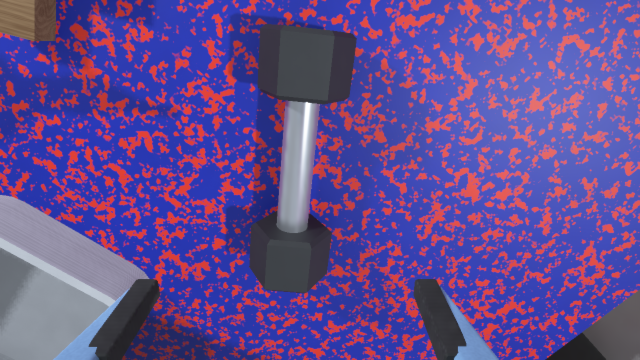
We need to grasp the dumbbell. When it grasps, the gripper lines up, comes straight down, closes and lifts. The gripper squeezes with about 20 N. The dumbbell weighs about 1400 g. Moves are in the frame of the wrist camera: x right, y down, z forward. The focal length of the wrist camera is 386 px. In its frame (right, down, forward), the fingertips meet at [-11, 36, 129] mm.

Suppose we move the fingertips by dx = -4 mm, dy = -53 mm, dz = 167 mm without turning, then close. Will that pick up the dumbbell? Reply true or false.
true

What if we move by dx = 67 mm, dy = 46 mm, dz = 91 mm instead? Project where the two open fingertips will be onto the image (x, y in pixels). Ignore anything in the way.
[343, 323] and [492, 323]

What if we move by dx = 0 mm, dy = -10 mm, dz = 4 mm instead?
[164, 254] and [410, 254]

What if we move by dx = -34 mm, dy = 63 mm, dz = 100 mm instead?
[173, 346] and [316, 346]
